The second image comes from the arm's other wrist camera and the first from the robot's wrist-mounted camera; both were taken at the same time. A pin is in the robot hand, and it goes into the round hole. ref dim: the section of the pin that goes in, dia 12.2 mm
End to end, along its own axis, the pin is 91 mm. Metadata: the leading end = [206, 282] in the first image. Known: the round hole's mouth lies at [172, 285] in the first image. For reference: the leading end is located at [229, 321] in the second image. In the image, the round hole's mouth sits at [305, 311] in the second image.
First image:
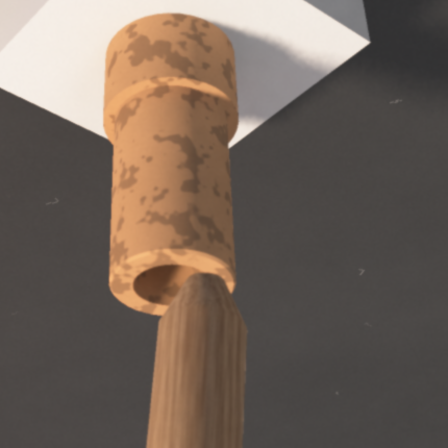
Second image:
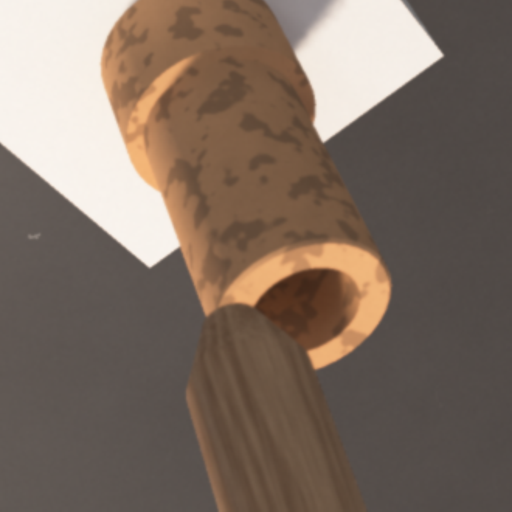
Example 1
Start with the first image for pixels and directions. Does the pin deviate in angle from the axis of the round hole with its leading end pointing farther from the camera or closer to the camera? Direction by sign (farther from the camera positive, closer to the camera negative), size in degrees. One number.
0

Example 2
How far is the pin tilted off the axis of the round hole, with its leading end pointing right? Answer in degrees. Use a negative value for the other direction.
5

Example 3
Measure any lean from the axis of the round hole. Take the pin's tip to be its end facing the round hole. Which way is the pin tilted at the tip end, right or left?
Right

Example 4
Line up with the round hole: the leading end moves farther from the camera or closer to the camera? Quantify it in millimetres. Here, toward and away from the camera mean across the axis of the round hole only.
11.8 mm farther

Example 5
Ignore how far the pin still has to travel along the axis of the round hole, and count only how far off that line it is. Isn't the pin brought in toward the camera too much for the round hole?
Yes
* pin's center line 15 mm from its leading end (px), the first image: [199, 380]
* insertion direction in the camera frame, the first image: [0.00, -0.79, 0.61]
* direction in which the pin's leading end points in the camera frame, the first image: [0.09, -0.80, 0.60]
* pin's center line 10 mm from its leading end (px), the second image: [256, 403]
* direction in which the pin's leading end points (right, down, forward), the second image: [-0.33, -0.65, 0.68]
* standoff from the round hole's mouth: 6.7 mm
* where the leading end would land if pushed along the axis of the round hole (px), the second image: [212, 276]
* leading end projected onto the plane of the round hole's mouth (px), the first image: [204, 242]

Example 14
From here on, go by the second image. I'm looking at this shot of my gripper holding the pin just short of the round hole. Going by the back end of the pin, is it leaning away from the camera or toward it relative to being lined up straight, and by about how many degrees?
Away from the camera, 5°

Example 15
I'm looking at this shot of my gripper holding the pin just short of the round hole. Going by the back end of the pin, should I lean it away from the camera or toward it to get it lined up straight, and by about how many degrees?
Toward the camera, 5°

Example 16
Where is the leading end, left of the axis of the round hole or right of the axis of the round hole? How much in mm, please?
7.4 mm left

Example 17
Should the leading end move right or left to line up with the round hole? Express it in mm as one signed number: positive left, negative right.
-7.4

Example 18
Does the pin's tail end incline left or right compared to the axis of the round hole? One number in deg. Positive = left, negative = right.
2
